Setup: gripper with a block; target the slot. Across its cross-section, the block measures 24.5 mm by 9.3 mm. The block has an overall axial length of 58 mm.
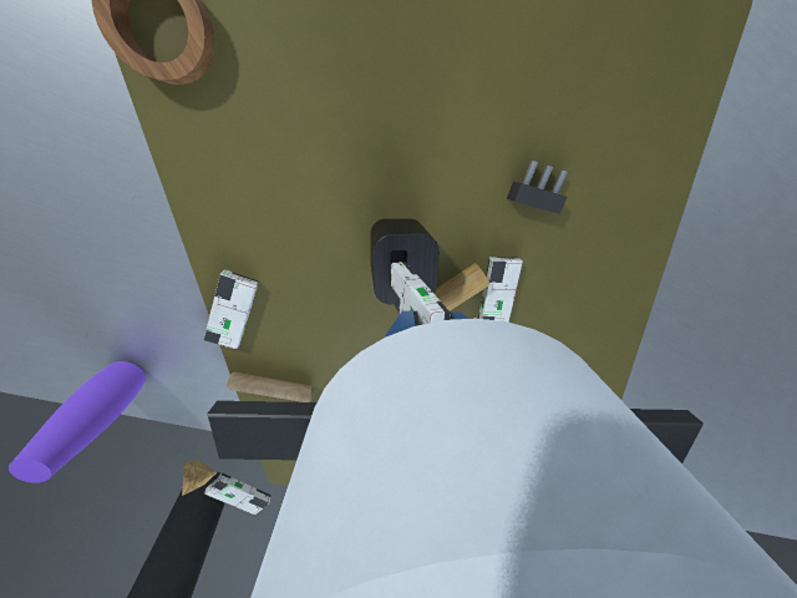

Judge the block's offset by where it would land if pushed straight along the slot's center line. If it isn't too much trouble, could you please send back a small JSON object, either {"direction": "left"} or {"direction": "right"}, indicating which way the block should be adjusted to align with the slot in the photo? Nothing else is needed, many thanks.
{"direction": "right"}
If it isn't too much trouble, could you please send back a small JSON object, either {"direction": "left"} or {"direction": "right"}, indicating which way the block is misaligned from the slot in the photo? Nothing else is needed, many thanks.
{"direction": "left"}
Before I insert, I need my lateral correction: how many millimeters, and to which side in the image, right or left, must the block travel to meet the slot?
2 mm, right
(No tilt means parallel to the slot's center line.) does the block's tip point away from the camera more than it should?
no
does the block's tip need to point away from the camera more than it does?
yes
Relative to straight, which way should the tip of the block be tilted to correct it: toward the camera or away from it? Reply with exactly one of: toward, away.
away
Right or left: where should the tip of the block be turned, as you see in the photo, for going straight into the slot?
right
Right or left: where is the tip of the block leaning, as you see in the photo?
left
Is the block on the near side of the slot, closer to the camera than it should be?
No
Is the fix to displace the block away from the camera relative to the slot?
No
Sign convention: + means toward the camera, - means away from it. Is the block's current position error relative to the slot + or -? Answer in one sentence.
The error is -.
